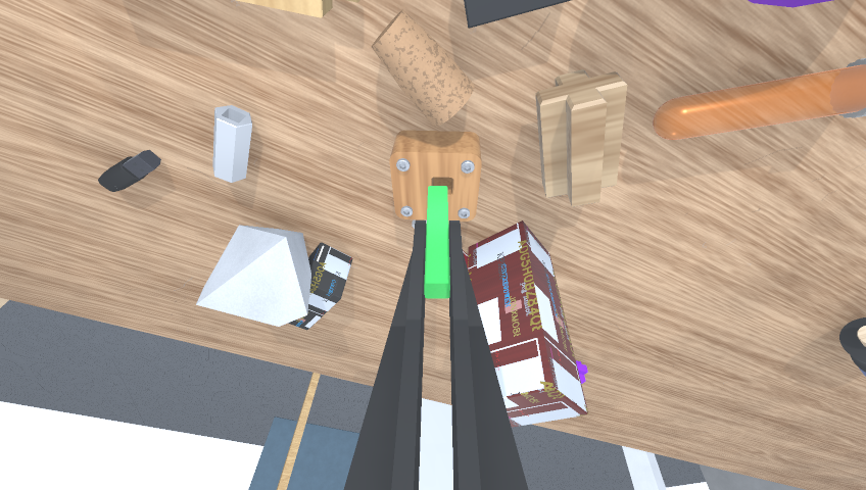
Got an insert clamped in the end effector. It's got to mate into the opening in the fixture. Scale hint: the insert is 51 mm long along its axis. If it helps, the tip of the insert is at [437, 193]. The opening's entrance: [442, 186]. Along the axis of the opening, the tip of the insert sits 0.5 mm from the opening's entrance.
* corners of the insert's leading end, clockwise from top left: [427, 185], [447, 185], [447, 201], [428, 201]
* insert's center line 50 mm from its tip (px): [437, 288]
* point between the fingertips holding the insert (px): [437, 230]
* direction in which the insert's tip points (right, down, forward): [0.01, -0.72, 0.69]
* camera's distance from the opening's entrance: 14.5 cm
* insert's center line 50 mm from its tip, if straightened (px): [430, 288]
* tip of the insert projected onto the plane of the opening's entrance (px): [437, 193]

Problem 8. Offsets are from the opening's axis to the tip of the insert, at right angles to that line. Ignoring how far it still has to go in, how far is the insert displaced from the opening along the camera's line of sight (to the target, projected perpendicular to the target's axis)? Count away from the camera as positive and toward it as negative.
+3.4 mm

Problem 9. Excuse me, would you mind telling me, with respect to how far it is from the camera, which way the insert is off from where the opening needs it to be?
Too far from the camera

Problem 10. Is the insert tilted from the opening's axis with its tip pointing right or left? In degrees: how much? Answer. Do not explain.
left, 3°

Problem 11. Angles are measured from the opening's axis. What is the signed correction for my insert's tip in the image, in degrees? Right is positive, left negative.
3°
